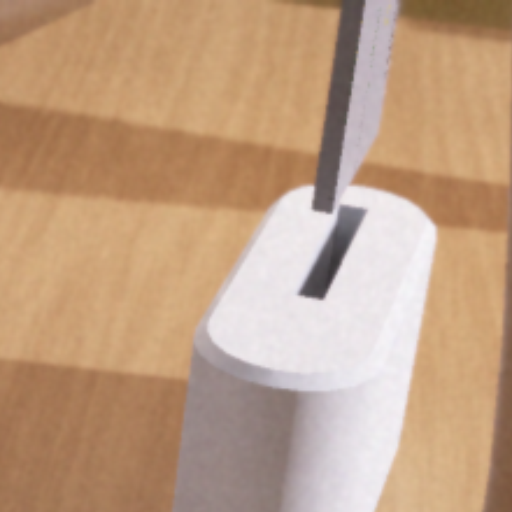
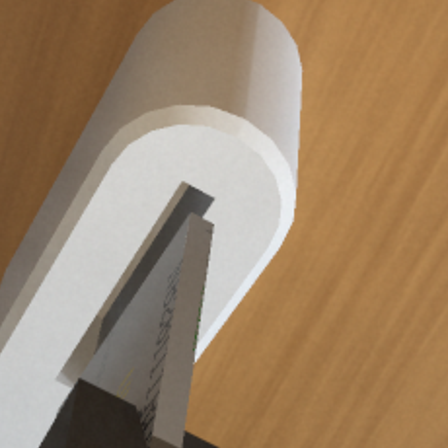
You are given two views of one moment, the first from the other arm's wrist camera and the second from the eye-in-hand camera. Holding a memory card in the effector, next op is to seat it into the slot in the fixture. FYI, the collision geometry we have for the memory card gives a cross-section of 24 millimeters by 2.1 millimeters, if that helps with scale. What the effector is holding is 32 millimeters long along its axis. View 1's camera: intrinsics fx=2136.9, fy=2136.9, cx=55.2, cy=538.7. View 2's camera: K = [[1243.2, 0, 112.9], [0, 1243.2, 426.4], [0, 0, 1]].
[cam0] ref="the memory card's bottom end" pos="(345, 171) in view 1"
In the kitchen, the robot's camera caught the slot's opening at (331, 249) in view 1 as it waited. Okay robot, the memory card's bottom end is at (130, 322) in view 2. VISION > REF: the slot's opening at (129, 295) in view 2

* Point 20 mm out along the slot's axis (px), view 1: (362, 54)
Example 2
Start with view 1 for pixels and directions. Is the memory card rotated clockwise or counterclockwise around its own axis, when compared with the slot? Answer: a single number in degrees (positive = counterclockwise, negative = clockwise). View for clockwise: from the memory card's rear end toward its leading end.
0
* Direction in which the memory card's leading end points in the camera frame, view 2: [0.14, -0.64, 0.76]
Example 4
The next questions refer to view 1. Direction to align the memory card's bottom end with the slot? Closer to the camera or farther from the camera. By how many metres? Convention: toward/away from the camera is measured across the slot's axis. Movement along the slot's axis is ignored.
0.003 m closer
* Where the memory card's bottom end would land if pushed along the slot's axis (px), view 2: (141, 274)
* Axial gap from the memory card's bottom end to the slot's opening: 0.007 m
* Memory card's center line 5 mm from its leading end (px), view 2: (123, 357)
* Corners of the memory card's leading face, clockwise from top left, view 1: (357, 131), (377, 135), (332, 215), (310, 211)
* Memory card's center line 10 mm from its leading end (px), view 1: (360, 73)
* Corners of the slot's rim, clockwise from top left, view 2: (182, 180), (215, 198), (84, 394), (54, 379)
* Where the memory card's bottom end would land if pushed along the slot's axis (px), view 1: (334, 240)
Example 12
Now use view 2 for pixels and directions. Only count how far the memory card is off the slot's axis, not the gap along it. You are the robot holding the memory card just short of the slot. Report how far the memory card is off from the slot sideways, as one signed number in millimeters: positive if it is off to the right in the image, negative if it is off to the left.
+1 mm
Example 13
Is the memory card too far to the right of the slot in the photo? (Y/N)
Y
